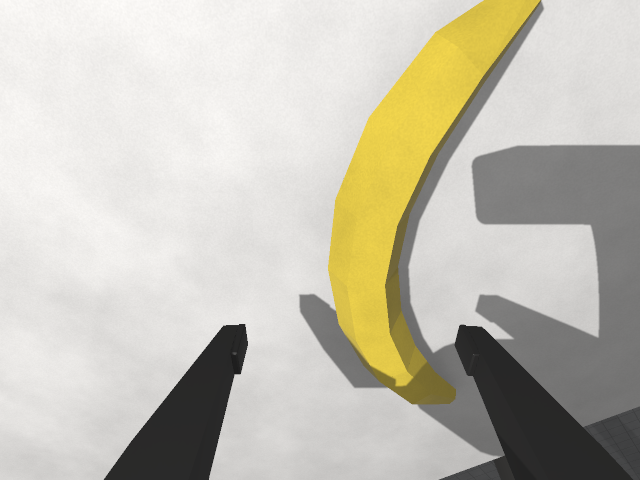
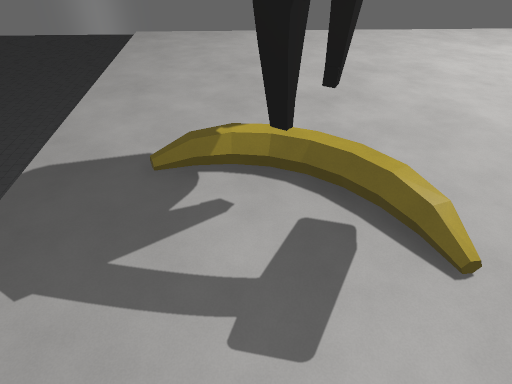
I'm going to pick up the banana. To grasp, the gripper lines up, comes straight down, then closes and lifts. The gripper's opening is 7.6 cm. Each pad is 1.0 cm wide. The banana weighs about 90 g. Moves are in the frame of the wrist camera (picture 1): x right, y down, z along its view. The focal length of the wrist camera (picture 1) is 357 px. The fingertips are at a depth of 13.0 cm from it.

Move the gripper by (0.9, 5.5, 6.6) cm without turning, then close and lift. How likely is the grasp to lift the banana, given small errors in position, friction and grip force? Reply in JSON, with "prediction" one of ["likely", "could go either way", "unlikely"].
{"prediction": "unlikely"}

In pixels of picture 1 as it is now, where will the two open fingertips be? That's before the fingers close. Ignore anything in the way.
(287, 401) and (426, 402)

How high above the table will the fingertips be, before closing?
1.3 cm

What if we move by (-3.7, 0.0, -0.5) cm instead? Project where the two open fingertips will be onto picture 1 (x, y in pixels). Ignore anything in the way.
(136, 337) and (354, 338)

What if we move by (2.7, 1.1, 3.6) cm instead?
(320, 337) and (484, 337)
